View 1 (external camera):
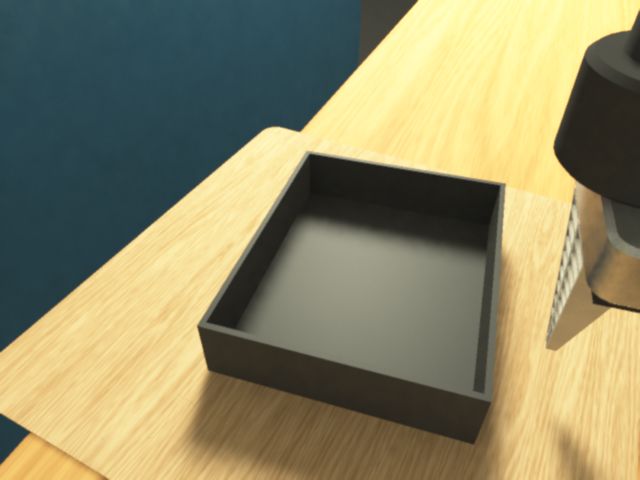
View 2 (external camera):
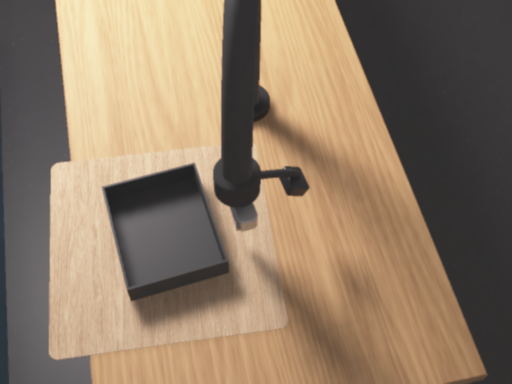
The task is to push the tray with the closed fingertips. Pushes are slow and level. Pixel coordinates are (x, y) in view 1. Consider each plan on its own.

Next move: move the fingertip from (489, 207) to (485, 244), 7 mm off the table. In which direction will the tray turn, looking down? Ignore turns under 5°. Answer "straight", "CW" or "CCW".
CW

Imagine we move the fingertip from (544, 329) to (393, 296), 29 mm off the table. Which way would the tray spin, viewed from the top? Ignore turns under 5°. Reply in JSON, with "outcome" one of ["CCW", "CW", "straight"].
{"outcome": "CW"}

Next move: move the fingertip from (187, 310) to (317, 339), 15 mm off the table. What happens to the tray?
It slides, and turns counterclockwise by about 20° (seen from above).

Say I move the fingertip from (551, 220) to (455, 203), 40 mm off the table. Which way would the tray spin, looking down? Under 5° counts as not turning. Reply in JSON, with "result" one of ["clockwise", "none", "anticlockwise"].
{"result": "anticlockwise"}

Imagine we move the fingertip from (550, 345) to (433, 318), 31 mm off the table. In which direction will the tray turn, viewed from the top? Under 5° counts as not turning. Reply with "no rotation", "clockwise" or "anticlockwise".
clockwise

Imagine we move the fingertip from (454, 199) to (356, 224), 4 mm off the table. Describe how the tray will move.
It slides, and turns counterclockwise by about 15° (seen from above).

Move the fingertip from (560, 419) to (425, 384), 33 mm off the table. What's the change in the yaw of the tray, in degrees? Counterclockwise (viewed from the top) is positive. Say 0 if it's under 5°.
-11

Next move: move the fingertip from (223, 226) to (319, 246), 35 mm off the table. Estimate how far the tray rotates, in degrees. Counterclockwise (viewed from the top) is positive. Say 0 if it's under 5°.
0

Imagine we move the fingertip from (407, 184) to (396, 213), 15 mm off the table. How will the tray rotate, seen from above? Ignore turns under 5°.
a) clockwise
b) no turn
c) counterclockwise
b
